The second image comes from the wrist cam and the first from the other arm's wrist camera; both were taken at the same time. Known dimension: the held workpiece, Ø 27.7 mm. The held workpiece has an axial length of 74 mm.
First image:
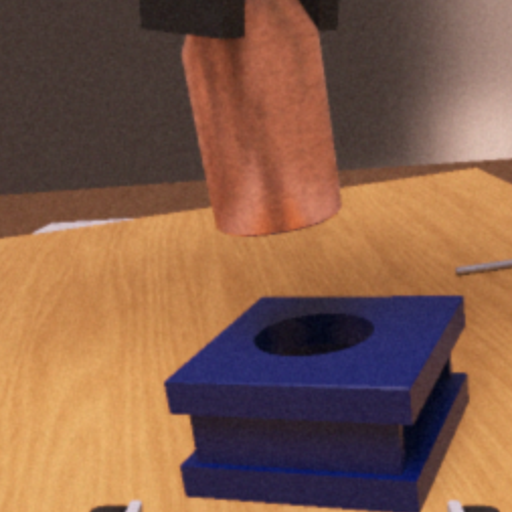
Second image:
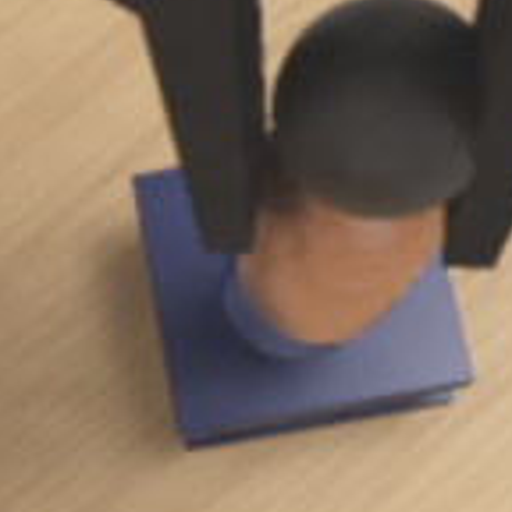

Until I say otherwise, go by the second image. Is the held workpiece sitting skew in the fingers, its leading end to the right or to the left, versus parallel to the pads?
left
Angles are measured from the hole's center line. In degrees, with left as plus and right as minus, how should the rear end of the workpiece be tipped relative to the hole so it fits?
+3°
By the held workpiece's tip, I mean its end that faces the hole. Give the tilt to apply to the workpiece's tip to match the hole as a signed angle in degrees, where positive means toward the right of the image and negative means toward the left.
+3°
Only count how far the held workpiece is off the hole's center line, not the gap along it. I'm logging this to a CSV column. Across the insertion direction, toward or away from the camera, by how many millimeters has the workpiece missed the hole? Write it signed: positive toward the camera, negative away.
3
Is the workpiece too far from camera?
No
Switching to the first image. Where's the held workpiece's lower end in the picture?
(278, 216)
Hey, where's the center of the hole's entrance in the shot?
(313, 333)
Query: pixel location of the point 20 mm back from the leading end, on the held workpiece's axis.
(263, 122)
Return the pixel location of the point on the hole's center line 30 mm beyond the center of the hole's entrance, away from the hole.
(298, 203)
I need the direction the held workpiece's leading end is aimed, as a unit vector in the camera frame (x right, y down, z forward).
[0.15, 0.89, 0.43]
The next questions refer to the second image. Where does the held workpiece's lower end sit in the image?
(320, 262)
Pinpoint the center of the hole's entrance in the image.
(295, 287)
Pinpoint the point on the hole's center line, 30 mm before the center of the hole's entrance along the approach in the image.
(301, 239)
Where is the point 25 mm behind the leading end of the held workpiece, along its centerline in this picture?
(340, 214)
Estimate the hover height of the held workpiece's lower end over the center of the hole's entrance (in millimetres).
28
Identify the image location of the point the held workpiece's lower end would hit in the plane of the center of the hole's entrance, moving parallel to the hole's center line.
(312, 304)
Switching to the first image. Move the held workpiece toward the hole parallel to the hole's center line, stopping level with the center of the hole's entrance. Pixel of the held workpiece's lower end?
(294, 337)
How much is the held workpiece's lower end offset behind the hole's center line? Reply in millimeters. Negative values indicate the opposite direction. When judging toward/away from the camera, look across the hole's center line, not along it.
-1
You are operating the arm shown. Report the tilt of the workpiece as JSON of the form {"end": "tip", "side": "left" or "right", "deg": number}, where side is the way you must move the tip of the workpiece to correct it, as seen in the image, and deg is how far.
{"end": "tip", "side": "left", "deg": 2}
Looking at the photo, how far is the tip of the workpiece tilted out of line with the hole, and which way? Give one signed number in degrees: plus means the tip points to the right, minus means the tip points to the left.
2°
